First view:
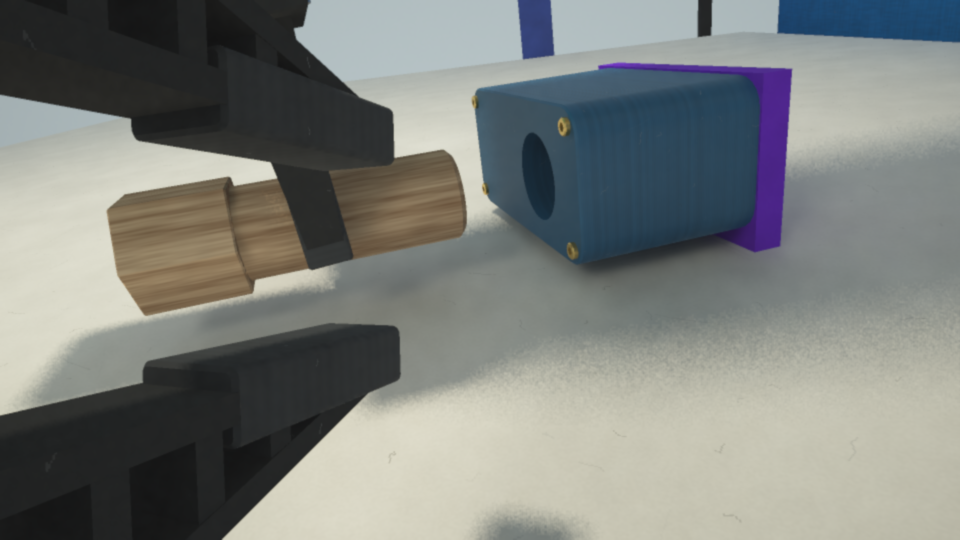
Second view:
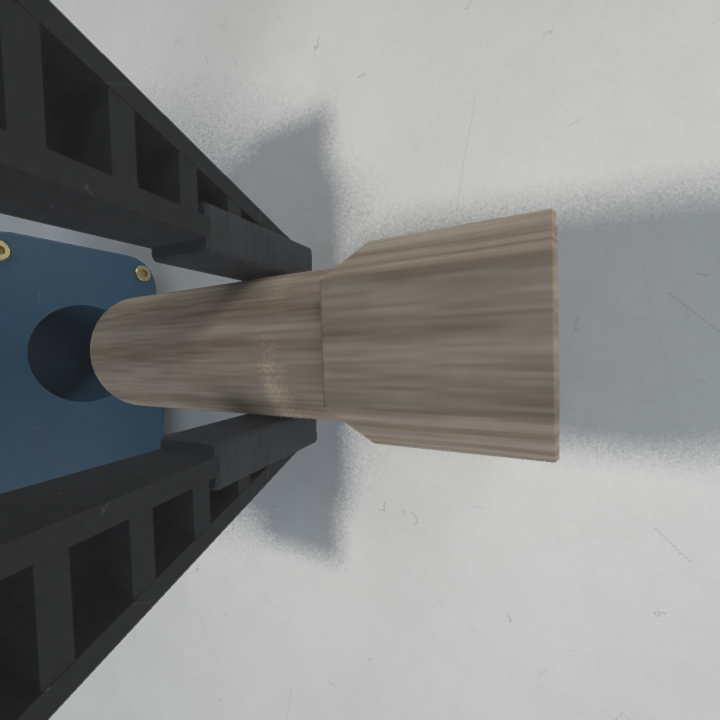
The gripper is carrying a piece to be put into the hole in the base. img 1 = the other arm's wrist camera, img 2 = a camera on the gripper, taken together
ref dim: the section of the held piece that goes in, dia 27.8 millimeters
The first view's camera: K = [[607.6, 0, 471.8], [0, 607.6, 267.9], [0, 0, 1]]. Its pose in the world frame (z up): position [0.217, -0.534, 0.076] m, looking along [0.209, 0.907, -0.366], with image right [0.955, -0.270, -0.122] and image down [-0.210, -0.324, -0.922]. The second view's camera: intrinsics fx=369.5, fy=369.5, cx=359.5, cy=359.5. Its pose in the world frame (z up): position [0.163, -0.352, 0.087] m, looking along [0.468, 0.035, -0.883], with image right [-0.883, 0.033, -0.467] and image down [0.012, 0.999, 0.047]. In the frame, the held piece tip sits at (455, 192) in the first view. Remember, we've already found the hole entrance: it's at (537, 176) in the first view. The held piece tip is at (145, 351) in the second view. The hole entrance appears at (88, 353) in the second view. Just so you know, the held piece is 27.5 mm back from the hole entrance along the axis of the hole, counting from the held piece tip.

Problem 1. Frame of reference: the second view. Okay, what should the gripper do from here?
It's lined up and straight, so guide it straight in.
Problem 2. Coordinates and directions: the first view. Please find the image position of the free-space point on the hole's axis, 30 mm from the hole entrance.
(447, 194)
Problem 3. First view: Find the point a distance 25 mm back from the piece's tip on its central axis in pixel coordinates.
(377, 208)
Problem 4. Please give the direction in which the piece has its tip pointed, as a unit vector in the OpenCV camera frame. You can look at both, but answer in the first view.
[0.96, -0.21, 0.21]
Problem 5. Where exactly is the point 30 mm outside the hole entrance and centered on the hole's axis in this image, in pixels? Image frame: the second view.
(151, 351)
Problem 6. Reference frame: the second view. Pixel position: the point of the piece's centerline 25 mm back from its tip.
(213, 349)
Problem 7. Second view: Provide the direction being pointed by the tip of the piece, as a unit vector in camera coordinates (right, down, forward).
[-0.88, 0.01, 0.47]
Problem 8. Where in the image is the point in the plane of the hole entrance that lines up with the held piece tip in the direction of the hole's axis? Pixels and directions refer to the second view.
(88, 353)
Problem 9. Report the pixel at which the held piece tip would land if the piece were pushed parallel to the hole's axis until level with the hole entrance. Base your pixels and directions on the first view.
(537, 177)
